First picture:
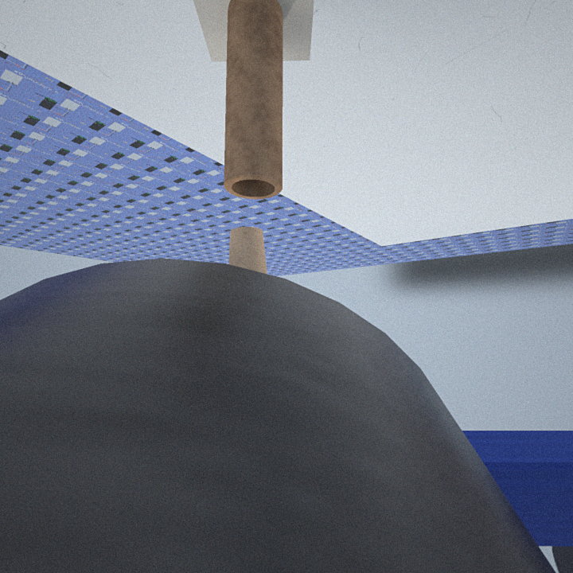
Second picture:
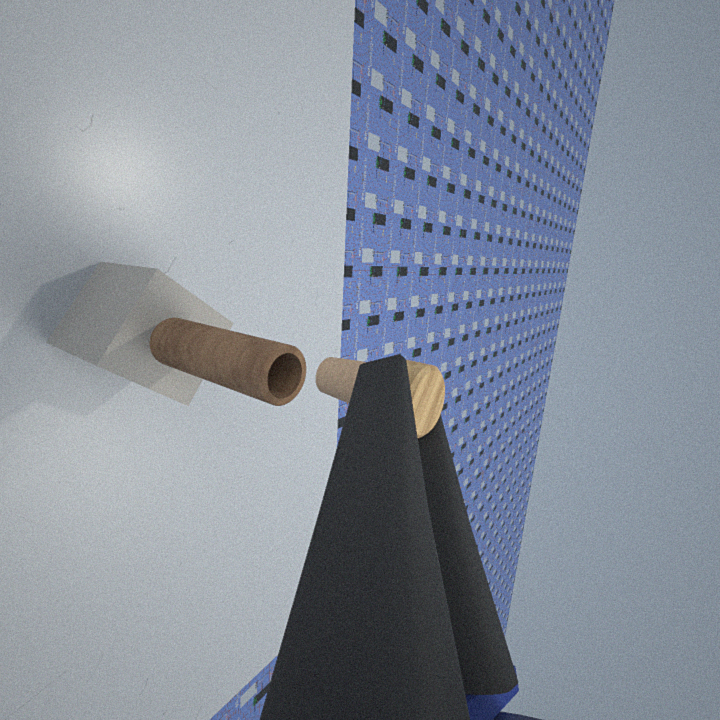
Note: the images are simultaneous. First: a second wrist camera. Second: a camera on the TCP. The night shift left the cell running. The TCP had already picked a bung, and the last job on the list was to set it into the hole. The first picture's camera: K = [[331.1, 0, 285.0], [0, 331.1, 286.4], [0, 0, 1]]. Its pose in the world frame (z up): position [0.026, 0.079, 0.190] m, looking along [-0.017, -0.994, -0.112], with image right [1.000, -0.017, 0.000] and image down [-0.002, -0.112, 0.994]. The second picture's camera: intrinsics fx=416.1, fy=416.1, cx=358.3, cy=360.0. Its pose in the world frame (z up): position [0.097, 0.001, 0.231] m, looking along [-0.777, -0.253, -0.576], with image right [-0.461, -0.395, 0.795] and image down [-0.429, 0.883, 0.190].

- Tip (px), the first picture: (246, 231)
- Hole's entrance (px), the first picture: (253, 188)
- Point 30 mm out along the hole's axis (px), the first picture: (252, 288)
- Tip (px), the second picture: (328, 375)
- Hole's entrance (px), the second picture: (285, 375)
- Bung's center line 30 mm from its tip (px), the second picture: (425, 401)
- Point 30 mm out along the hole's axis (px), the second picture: (373, 402)
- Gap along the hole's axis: 12.0 mm
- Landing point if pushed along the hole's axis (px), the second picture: (296, 366)
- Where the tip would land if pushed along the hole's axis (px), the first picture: (247, 194)

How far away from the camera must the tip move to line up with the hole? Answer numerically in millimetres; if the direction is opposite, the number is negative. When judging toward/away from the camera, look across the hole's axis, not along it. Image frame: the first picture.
-4.4

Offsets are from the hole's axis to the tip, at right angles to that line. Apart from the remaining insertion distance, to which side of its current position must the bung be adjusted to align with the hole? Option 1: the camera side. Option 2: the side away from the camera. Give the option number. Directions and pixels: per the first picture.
1

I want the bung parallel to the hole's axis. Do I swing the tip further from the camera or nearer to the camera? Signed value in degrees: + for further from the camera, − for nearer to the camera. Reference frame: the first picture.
-1

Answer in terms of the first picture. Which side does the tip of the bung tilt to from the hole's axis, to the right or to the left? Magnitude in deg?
Left, 2°

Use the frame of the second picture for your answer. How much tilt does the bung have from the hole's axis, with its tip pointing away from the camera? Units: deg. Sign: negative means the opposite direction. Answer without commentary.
2

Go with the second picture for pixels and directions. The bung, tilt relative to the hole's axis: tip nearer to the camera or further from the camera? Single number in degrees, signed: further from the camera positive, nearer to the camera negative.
2
